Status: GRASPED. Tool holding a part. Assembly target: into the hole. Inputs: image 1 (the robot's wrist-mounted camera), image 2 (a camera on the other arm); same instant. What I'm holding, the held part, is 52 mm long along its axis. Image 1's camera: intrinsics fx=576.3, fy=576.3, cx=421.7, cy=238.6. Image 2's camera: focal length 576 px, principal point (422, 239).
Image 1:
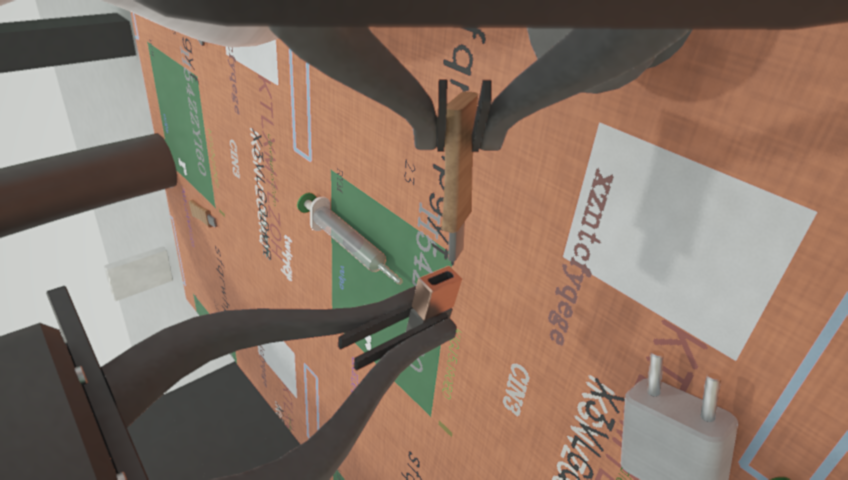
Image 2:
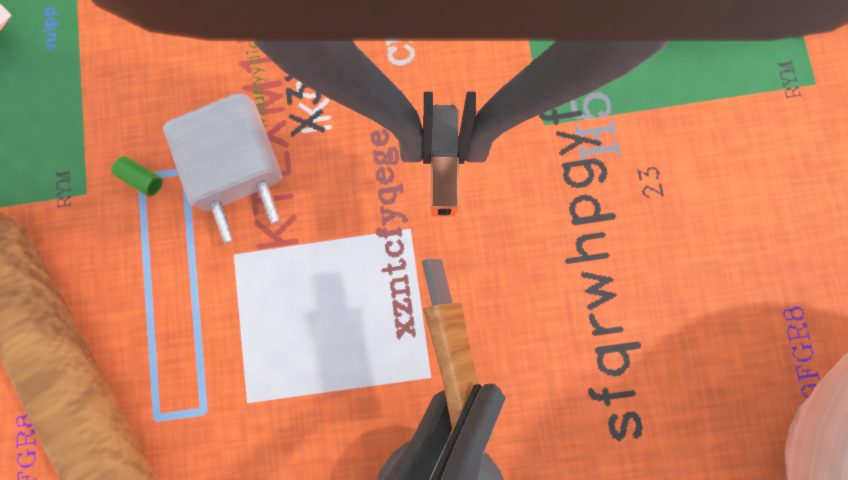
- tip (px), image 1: (456, 254)
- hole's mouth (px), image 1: (440, 278)
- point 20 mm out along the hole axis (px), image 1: (453, 234)
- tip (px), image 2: (432, 260)
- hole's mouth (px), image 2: (444, 212)
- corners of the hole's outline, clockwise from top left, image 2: (438, 208), (451, 208), (449, 215), (437, 215)
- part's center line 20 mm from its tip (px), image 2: (448, 329)
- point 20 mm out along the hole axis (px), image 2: (444, 281)
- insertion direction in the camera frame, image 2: [0.00, -0.99, 0.14]
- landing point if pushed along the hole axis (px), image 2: (431, 212)
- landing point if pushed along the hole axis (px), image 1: (447, 284)
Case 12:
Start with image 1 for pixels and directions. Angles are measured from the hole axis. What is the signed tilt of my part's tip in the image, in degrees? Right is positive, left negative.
12°
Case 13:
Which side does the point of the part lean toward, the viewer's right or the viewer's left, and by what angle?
The viewer's right, 12°
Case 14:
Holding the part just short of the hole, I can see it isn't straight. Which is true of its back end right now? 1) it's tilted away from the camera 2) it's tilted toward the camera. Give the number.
1
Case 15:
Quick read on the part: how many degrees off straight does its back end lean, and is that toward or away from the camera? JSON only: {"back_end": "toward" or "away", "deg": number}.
{"back_end": "away", "deg": 6}
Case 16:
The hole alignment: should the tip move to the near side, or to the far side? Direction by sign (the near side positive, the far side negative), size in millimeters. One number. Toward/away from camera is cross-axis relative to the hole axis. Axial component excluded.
-2.3
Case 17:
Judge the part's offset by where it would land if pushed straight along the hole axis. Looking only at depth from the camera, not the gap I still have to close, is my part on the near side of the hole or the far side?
It's on the near side.
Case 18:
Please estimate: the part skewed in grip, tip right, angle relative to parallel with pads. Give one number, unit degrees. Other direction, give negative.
0
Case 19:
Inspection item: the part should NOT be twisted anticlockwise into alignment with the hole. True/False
True
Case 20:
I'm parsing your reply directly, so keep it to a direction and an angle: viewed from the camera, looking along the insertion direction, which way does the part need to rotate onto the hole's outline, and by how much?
clockwise 29°
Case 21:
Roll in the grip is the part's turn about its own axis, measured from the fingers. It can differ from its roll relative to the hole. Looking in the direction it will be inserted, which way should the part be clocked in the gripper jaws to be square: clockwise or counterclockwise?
Counterclockwise
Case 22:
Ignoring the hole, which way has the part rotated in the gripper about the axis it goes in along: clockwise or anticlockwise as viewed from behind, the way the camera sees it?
clockwise
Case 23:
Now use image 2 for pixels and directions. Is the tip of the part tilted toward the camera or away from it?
away
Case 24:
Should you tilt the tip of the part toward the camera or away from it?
toward
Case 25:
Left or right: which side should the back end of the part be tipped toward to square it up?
Left
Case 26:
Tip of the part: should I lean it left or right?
Right.
